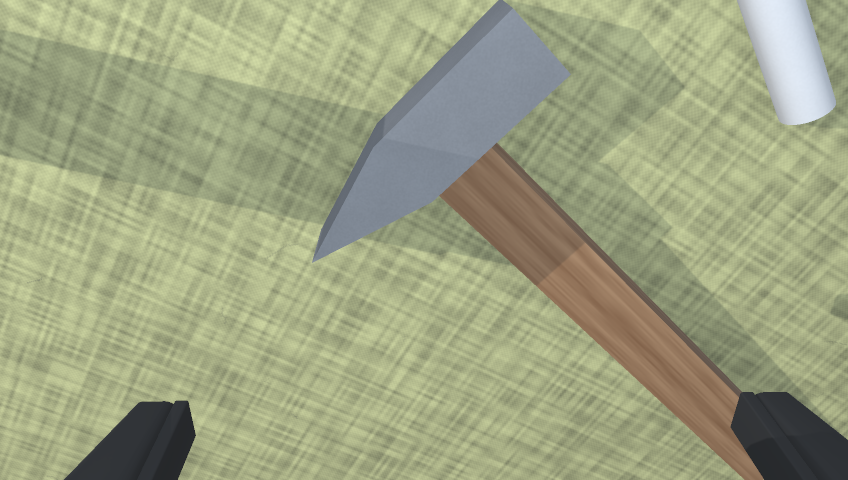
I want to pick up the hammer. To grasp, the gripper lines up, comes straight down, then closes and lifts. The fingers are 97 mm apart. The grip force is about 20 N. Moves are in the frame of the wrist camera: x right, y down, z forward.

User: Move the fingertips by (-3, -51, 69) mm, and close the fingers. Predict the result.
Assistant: The fingers miss it, and close on air.

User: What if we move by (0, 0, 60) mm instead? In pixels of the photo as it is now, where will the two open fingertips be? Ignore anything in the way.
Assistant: (274, 353) and (626, 349)
